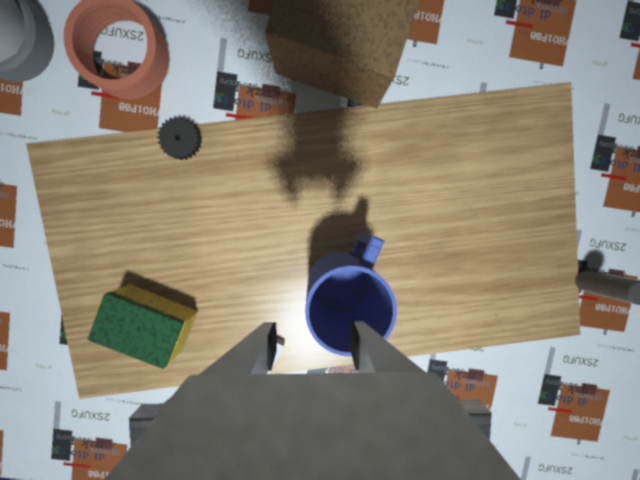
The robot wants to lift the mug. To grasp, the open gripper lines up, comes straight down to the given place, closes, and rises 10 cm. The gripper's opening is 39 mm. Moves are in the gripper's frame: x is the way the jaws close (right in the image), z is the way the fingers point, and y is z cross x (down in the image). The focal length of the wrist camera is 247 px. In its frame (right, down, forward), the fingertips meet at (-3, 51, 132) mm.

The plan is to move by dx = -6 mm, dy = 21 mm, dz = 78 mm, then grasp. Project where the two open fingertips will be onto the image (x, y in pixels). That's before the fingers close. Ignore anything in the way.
(283, 317) and (329, 317)

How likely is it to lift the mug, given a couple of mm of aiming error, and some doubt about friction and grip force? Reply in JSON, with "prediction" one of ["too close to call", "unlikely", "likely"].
{"prediction": "too close to call"}

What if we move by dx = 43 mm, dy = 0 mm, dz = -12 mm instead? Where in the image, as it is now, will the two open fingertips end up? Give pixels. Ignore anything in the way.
(361, 347) and (441, 347)

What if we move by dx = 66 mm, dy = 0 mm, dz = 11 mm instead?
(393, 327) and (459, 326)

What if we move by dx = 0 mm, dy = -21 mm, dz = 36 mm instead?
(284, 280) and (342, 280)

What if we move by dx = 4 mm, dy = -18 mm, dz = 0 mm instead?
(284, 303) and (358, 303)

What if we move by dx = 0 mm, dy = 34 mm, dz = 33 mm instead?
(284, 362) and (342, 361)

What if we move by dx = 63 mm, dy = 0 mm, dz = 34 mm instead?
(378, 312) and (435, 312)

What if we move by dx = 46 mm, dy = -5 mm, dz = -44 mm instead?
(387, 378) and (495, 377)

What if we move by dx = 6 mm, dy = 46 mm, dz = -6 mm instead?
(287, 428) and (362, 426)
